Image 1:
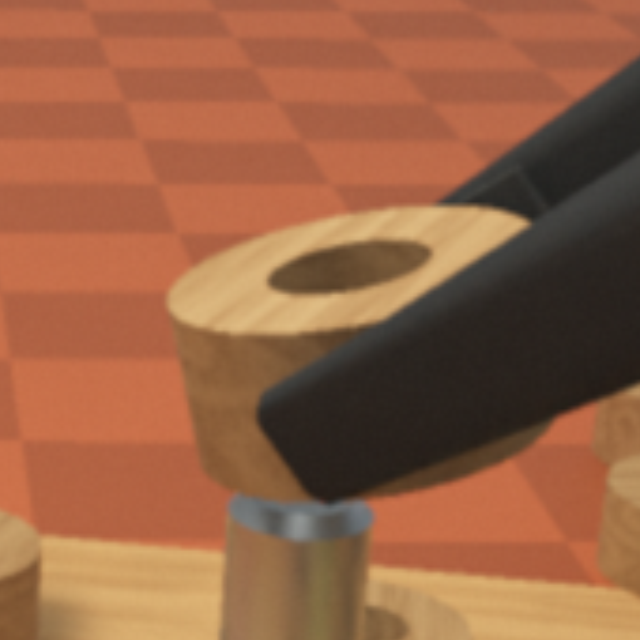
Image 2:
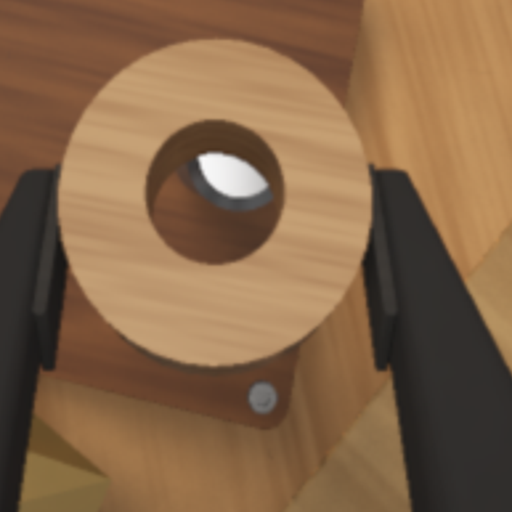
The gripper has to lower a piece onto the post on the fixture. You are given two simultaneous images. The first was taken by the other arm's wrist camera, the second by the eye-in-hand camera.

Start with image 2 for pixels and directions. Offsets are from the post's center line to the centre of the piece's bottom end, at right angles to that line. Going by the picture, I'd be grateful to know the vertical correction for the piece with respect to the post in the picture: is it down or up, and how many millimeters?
Up, 8 mm
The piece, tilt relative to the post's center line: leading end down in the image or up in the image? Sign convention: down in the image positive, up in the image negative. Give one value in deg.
13
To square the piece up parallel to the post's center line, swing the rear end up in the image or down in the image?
down
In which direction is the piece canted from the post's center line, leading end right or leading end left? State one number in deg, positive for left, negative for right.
-4
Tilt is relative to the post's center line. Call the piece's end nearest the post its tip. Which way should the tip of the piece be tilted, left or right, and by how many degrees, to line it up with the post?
Left, 4 degrees
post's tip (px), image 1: x=302, y=493
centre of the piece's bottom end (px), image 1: x=376, y=429
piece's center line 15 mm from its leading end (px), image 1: x=352, y=291
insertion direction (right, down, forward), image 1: [0.00, 0.92, 0.39]
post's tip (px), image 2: x=240, y=153
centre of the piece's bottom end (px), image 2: x=215, y=219
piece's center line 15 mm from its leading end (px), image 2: x=215, y=194
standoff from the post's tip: 10 mm
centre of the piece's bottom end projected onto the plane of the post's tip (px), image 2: x=210, y=215
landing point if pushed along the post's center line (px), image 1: x=367, y=521
